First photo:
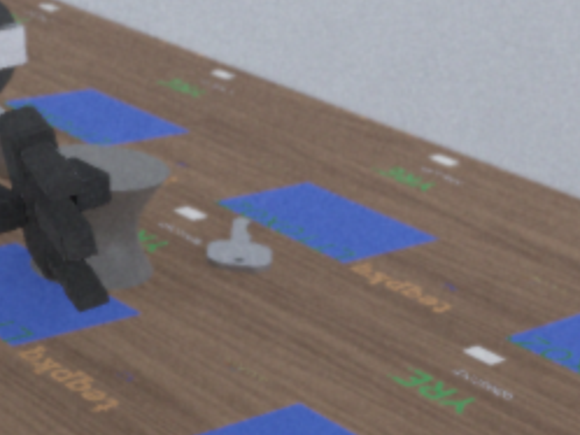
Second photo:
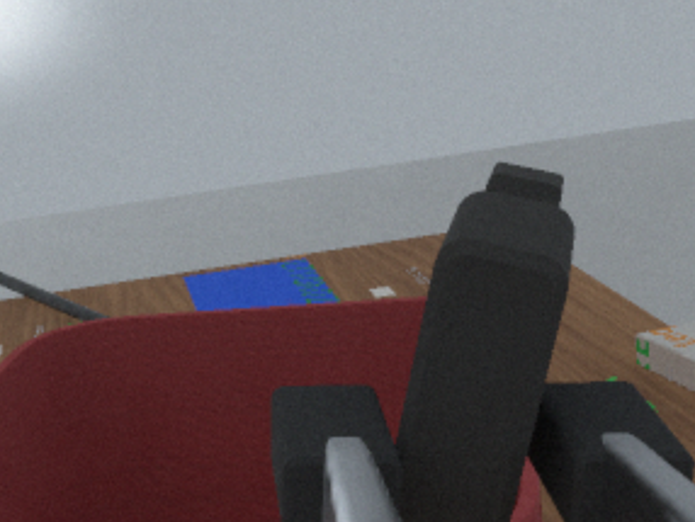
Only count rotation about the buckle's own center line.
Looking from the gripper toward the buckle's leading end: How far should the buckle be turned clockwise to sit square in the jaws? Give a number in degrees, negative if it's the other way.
-9
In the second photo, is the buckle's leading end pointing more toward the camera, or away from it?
Away
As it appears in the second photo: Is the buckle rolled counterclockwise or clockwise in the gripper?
Clockwise
